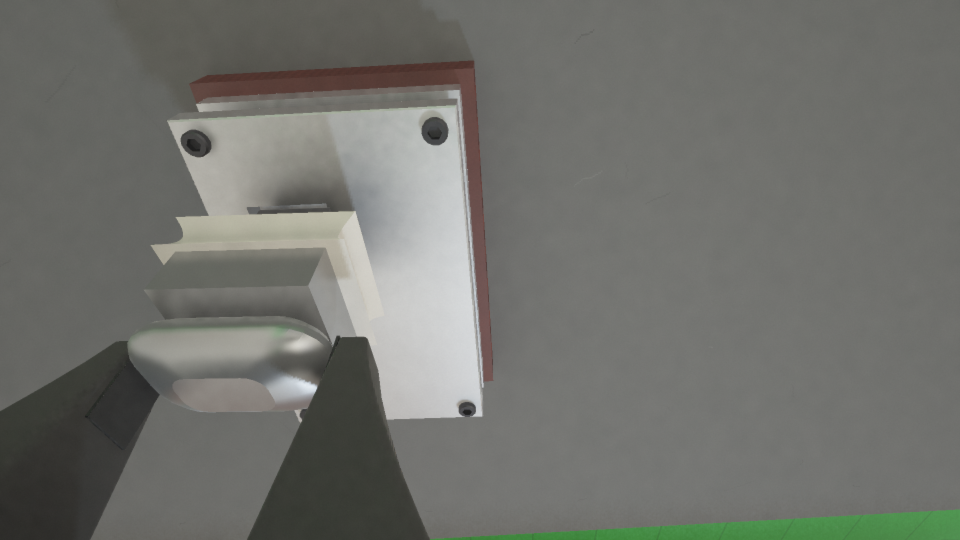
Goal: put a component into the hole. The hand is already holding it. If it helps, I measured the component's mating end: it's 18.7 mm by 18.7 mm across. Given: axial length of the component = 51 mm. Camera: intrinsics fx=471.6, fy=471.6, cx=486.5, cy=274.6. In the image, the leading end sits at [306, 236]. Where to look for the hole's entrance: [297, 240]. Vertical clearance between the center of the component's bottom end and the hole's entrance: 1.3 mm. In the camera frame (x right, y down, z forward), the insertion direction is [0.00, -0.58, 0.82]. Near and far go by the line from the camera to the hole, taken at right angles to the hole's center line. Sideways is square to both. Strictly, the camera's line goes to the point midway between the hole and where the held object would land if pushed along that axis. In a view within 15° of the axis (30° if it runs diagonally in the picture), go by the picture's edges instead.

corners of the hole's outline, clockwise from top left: [246, 207], [326, 203], [344, 270], [271, 273]
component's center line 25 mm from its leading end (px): [273, 300]
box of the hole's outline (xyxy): [246, 203, 344, 273]
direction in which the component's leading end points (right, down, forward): [0.02, -0.66, 0.75]
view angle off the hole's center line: 37 degrees
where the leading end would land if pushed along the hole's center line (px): [308, 233]
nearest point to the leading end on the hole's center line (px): [295, 242]
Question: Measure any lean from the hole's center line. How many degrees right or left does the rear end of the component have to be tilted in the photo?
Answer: 3° left.
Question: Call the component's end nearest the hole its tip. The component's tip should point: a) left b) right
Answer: b
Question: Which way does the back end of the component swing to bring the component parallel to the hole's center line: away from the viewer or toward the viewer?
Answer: toward
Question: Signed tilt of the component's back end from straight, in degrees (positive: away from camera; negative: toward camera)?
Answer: +6°
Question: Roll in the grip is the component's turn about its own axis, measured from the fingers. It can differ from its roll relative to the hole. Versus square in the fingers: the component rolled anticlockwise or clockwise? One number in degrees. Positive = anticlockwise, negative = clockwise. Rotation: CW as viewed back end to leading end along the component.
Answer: 0
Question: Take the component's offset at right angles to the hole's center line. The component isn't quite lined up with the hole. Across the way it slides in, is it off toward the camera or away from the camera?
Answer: toward
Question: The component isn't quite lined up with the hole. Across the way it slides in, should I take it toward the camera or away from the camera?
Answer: away
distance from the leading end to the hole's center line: 4.0 mm
